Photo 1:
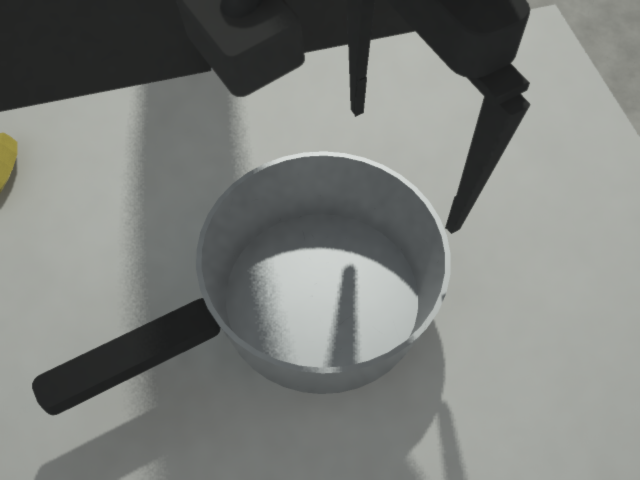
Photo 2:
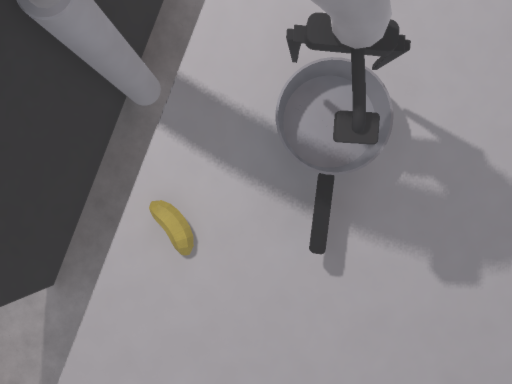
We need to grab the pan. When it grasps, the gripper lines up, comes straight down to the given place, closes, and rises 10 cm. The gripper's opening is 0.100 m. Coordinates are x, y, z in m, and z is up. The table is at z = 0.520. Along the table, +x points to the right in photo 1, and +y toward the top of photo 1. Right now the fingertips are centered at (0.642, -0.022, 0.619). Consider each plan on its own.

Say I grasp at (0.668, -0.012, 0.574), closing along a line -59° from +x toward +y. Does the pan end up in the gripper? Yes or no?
No

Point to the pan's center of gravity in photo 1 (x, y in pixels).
(315, 285)

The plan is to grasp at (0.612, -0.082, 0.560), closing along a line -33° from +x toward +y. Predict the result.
A finger hits the pan on the way in.

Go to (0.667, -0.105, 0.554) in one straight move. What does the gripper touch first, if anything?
Nothing

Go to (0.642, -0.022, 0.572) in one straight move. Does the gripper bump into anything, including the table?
Yes

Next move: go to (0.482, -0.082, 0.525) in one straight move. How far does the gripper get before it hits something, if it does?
About 0.075 m
